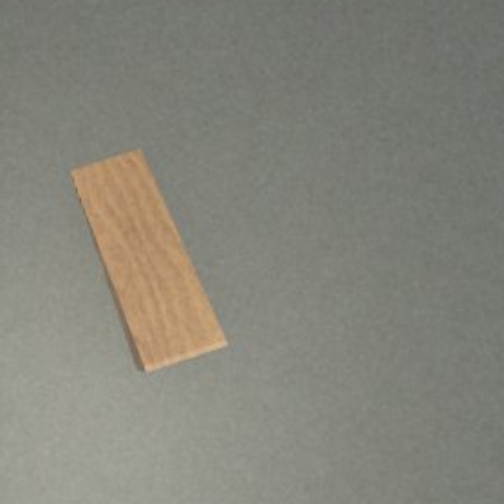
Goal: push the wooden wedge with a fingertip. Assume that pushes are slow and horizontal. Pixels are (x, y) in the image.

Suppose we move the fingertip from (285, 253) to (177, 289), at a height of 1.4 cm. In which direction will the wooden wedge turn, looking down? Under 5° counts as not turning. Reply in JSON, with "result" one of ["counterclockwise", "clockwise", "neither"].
{"result": "clockwise"}
